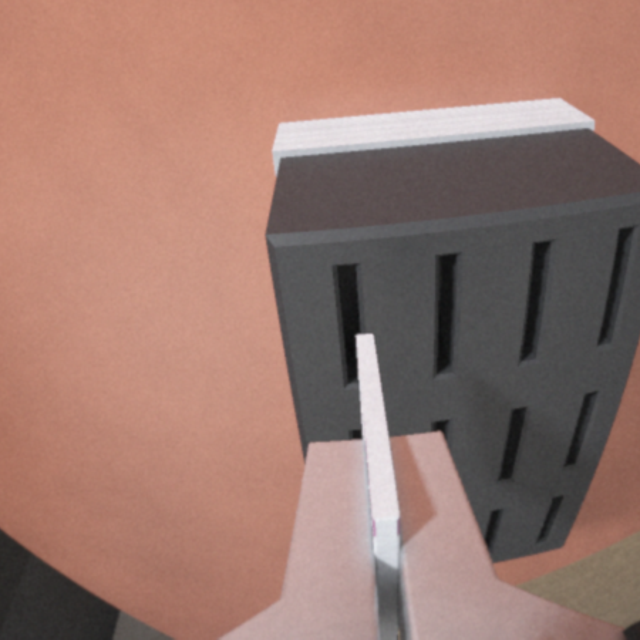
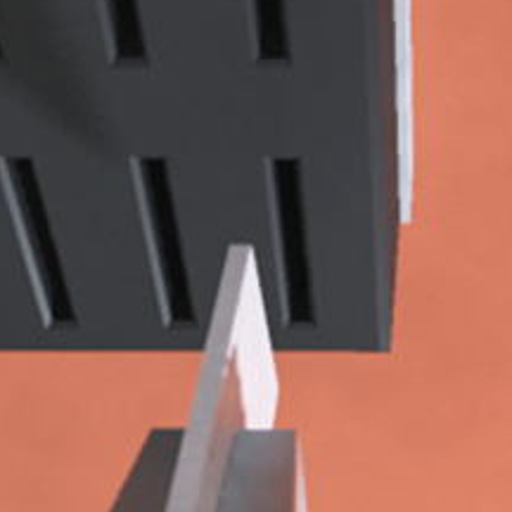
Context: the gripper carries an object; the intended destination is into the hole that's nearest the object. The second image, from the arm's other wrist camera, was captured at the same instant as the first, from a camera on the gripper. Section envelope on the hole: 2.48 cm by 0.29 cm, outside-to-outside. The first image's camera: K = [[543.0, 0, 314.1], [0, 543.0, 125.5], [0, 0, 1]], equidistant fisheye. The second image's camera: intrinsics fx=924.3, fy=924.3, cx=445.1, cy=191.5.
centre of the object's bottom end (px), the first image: [368, 406]
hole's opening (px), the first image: [352, 332]
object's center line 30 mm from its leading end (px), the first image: [386, 579]
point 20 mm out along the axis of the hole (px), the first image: [358, 424]
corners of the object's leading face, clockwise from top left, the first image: [356, 334], [372, 333], [379, 466], [364, 467]
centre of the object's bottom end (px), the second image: [256, 321]
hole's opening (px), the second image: [291, 248]
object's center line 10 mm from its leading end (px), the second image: [241, 399]
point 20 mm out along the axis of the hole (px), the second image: [265, 361]
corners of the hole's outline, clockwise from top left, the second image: [269, 161], [295, 161], [310, 325], [288, 325]
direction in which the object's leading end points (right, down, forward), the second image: [0.00, -0.68, 0.74]
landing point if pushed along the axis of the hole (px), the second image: [277, 238]
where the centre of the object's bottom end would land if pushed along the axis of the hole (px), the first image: [362, 338]

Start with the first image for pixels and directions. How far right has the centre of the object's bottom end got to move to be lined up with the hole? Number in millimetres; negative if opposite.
-1.5

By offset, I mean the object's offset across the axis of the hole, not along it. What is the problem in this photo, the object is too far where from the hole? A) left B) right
B

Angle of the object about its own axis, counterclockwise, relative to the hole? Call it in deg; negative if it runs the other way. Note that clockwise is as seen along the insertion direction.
0

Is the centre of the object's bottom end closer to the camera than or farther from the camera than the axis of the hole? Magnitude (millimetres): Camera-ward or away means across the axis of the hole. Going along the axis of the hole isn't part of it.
farther, 1.5 mm

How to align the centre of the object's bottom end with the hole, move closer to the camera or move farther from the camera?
closer

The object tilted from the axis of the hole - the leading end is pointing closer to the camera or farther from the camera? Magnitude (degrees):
farther, 10°
